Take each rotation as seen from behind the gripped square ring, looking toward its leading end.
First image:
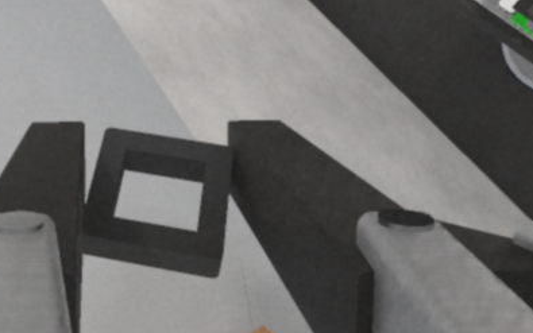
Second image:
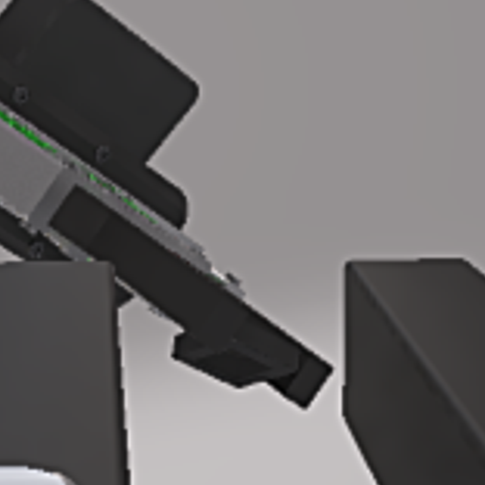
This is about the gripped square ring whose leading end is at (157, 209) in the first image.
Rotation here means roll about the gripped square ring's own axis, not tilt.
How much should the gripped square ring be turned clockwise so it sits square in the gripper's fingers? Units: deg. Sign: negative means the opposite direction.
-12
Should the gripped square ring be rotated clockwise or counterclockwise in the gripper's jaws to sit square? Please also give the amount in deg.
12° counterclockwise
